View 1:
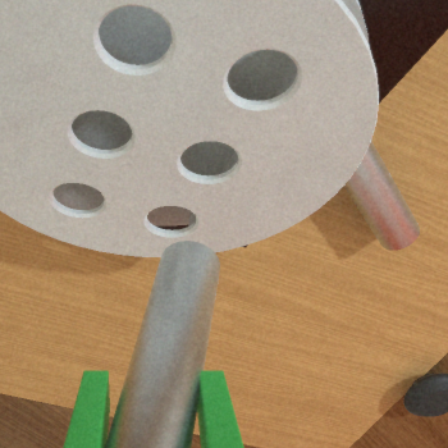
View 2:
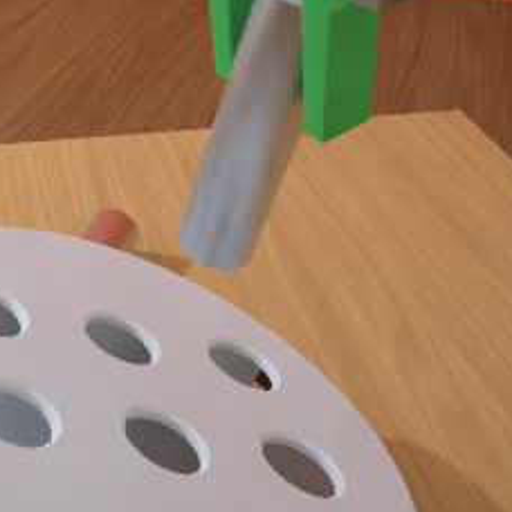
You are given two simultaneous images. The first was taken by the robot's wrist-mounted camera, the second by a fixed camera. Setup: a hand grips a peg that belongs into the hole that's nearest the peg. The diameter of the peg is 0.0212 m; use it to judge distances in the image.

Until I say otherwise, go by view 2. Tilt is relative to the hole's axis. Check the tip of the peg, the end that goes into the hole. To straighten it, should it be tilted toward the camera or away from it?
Toward the camera

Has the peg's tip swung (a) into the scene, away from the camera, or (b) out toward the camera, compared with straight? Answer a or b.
a

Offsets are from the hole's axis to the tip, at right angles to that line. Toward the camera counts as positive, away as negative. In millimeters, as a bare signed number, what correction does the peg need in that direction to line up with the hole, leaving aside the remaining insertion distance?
5

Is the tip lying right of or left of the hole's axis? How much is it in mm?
12 mm right
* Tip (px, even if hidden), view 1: (191, 261)
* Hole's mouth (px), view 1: (209, 163)
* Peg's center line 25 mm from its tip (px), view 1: (179, 310)
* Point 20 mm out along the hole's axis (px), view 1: (209, 208)
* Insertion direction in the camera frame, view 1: [0.04, -0.87, 0.50]
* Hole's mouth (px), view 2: (121, 337)
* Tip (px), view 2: (213, 246)
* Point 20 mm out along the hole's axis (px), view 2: (149, 279)
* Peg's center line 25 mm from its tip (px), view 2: (237, 179)
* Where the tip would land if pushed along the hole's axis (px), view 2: (161, 349)
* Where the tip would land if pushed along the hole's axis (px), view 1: (191, 182)
